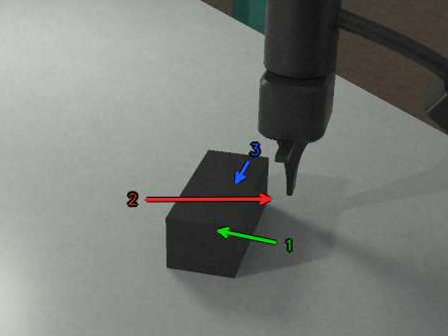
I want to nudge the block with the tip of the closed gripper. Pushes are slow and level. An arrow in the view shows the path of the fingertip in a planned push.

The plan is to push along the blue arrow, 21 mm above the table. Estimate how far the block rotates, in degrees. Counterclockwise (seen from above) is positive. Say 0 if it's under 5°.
0
